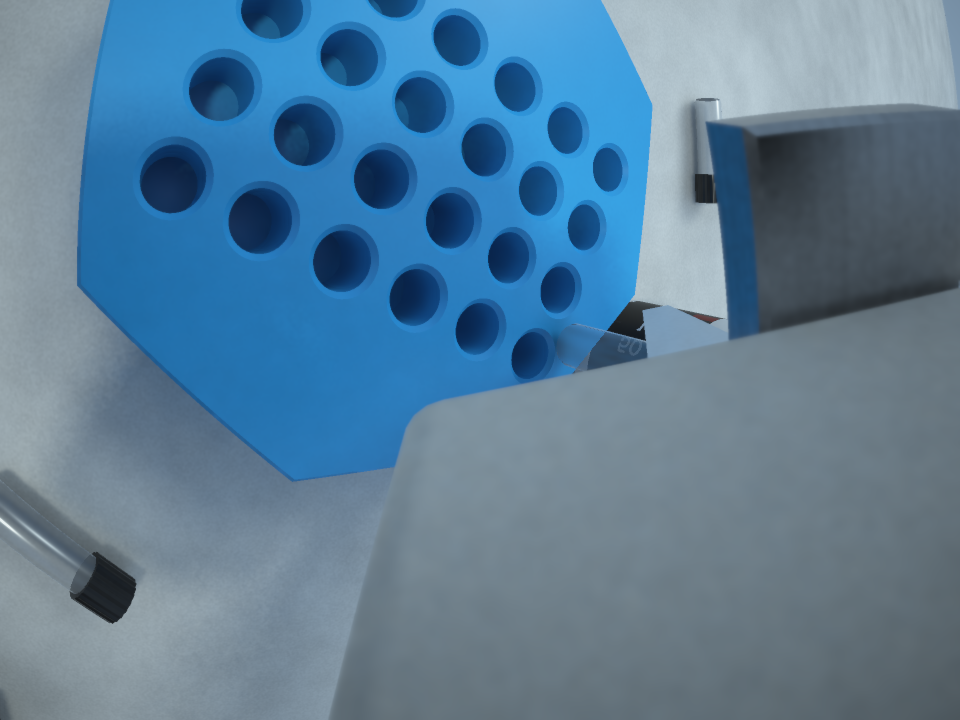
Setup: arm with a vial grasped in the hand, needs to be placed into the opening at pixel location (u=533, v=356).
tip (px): (570, 344)
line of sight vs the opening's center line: 43°
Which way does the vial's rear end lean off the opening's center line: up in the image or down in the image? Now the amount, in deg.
0°
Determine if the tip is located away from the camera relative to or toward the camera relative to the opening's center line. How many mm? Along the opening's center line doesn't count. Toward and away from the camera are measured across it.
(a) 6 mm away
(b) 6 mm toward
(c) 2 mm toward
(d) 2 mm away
a
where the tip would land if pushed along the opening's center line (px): (559, 340)
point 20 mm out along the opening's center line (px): (602, 380)
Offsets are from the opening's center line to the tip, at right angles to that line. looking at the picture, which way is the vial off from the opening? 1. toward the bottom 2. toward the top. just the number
2
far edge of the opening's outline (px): (550, 361)
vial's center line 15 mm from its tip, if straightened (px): (623, 359)
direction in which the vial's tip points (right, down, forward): [-0.57, -0.22, 0.79]
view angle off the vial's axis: 46°
